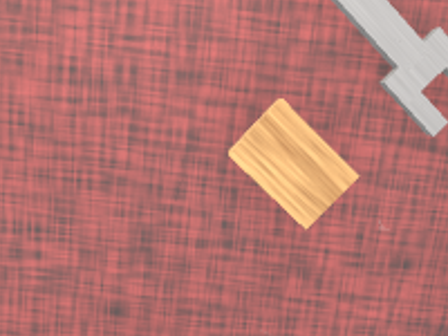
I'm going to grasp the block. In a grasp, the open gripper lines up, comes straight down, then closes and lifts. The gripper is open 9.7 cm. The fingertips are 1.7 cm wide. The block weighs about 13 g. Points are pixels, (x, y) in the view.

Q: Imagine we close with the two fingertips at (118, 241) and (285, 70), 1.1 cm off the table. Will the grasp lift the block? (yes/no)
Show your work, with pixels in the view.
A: Way in: clear.
The fingers overlap it by 0.6 cm from their tips.
They meet a corner or a slope.
That's too steep for friction to hold.
Answer: no
